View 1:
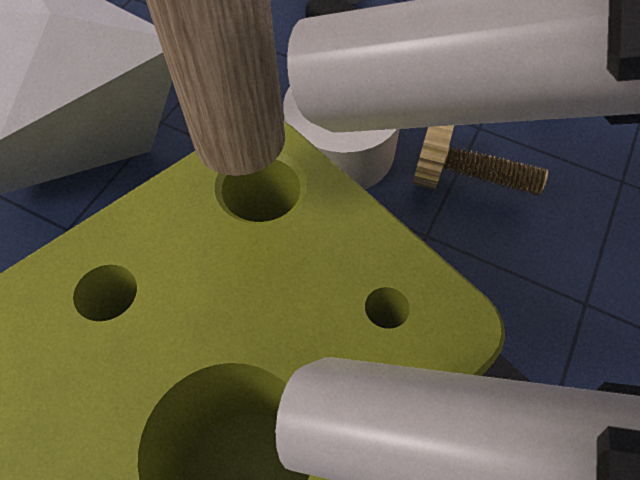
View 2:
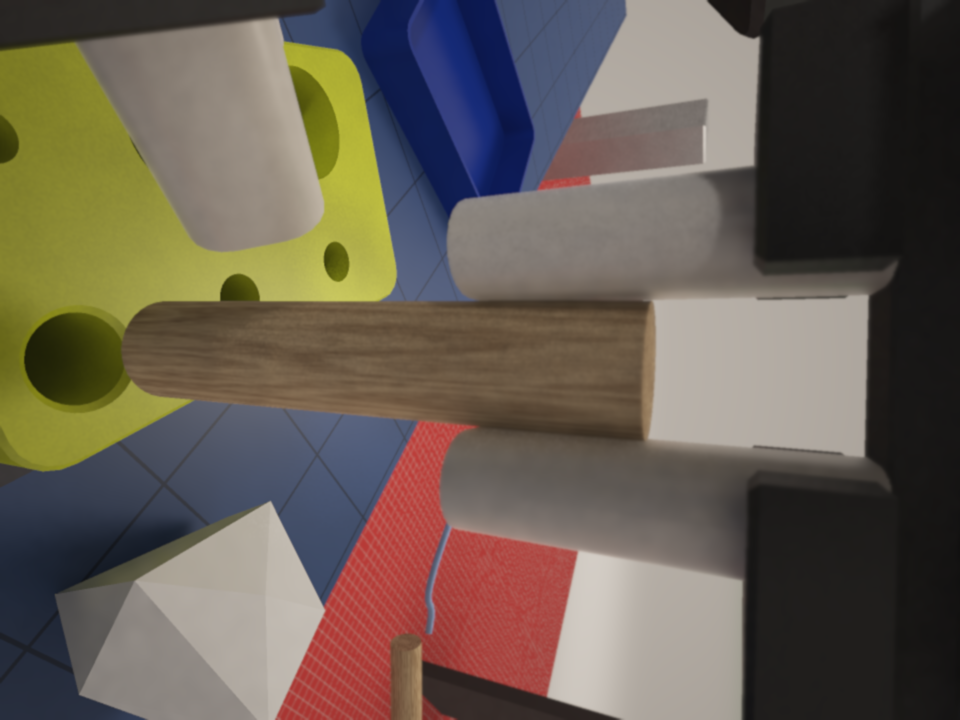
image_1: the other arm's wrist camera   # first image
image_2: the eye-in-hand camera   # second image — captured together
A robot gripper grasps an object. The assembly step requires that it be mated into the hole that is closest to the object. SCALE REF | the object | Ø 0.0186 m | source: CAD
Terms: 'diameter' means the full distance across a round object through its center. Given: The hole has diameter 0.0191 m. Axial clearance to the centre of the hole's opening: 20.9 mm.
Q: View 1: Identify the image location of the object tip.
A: [239, 138]

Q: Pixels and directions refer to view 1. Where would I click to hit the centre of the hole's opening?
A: [260, 185]

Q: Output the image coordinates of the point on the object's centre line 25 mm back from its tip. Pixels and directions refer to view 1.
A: [218, 40]

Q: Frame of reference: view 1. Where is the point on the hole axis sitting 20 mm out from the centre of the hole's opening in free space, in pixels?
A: [253, 128]

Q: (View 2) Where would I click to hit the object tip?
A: [168, 349]

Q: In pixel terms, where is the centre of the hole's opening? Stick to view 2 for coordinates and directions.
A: [82, 359]

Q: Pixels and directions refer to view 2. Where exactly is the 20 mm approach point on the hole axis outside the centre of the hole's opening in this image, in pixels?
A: [147, 362]

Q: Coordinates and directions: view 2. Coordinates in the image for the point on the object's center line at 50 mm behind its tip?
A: [390, 359]

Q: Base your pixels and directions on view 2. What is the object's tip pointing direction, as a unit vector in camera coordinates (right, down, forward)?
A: [-0.93, -0.04, 0.38]

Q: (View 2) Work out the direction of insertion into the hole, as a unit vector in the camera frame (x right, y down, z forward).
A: [-0.91, -0.03, 0.41]

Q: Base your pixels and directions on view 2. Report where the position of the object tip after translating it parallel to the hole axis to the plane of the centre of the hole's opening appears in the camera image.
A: [101, 346]

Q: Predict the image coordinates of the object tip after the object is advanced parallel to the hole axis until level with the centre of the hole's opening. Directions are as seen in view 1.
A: [249, 197]

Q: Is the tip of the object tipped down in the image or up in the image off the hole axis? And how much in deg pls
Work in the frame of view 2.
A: 0 degrees

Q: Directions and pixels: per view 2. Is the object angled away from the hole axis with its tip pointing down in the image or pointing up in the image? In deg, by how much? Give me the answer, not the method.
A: 0 degrees

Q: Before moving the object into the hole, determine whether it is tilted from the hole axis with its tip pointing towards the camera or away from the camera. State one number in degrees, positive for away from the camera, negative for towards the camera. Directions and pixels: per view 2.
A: -2

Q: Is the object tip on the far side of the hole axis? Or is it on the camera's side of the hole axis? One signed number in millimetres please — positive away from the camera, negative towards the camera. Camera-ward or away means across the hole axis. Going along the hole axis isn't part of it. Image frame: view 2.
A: 3.4
